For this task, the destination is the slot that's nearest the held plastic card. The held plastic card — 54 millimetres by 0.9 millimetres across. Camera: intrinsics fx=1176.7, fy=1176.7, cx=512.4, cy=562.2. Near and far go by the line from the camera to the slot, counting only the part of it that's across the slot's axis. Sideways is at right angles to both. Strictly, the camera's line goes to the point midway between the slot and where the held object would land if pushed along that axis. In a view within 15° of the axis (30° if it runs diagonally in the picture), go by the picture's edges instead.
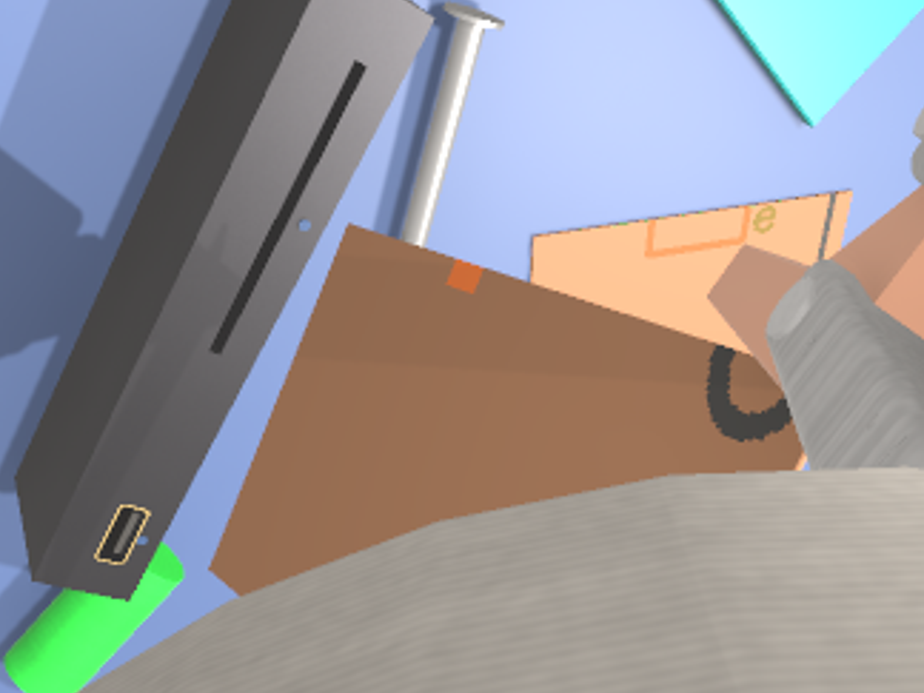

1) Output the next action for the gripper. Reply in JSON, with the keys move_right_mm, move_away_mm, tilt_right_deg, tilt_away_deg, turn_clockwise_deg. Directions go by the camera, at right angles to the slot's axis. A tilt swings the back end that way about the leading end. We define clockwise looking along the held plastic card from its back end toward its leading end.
{"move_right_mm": 15.1, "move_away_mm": -3.7, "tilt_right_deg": -18, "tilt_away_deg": 4, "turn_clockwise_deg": -2}

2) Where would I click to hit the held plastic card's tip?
(278, 400)

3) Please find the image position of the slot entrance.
(284, 215)

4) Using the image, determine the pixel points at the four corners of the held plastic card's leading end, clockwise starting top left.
(343, 232), (348, 234), (216, 561), (211, 560)

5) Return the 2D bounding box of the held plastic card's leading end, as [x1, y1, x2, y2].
[211, 232, 348, 561]

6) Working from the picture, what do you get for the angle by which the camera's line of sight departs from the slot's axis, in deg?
26

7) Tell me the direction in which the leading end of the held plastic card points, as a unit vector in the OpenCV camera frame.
[-0.61, -0.37, 0.70]

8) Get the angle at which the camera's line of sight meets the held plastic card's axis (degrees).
32

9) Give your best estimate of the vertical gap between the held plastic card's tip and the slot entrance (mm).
42.7

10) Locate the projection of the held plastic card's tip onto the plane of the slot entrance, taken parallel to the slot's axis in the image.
(216, 276)
